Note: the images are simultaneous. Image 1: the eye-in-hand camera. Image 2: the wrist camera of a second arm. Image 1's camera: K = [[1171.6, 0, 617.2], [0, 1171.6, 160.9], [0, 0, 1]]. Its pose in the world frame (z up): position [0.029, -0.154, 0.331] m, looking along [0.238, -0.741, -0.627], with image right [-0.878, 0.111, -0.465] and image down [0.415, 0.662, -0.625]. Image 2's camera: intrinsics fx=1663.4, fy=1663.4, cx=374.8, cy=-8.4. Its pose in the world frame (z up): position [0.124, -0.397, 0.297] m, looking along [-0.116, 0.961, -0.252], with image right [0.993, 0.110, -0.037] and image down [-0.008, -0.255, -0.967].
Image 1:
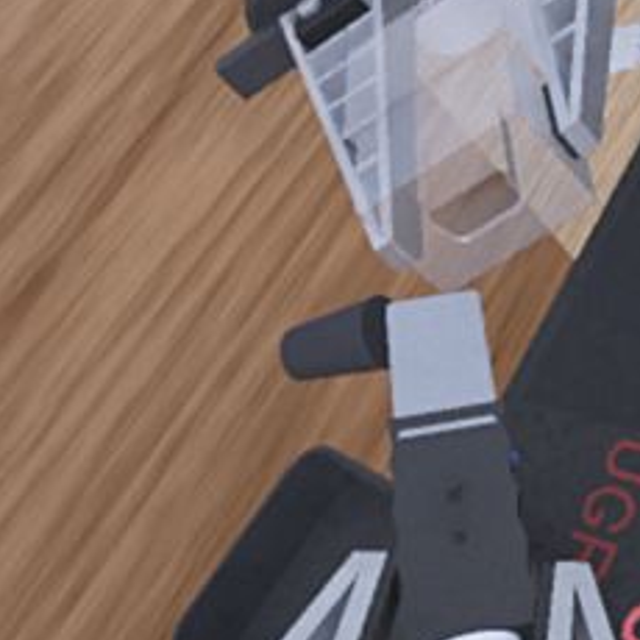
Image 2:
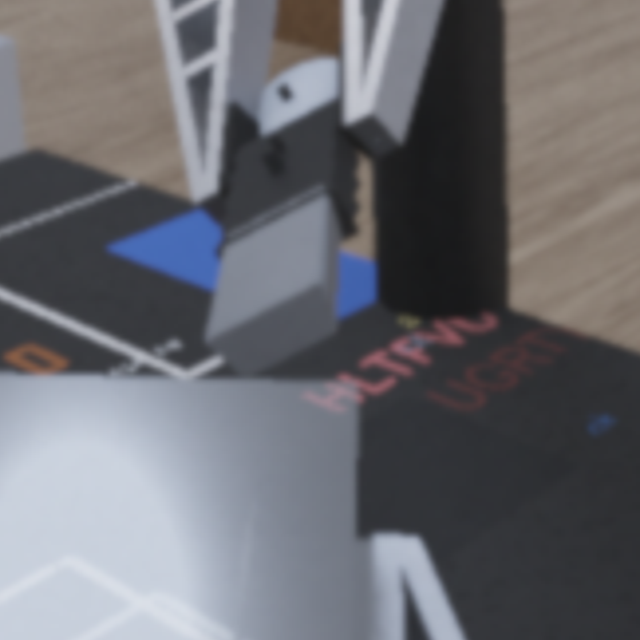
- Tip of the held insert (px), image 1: (434, 309)
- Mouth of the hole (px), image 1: (478, 208)
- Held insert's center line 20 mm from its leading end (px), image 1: (447, 423)
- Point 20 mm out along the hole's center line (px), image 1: (488, 295)
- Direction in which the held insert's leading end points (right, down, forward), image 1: [-0.20, -0.60, 0.77]
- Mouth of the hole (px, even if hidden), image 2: (172, 493)
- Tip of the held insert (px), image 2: (276, 333)
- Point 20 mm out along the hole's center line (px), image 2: (198, 357)
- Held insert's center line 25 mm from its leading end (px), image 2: (289, 222)
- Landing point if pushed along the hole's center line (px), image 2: (261, 466)
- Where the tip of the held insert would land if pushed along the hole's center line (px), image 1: (429, 221)

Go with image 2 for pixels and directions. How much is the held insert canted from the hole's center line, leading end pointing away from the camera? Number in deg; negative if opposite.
-4.0

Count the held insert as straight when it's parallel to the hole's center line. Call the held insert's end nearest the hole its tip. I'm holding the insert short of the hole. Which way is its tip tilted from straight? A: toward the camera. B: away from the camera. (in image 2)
A

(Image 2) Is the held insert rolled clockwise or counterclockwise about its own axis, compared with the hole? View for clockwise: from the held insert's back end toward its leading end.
Clockwise

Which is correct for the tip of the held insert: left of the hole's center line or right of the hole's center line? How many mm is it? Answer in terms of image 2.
Right, 7 mm

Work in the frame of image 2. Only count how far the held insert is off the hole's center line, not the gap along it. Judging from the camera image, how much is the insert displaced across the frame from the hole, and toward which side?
7 mm toward the right

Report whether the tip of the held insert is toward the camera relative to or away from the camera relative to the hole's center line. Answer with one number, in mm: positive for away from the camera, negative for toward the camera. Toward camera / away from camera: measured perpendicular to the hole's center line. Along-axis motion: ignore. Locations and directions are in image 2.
-4

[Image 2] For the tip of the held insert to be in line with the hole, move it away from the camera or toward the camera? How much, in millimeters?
Away, 4 mm

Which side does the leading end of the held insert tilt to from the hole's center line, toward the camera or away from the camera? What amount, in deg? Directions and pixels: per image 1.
Toward, 3.3°

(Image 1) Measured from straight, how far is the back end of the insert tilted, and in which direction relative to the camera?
3.3°, away from the camera
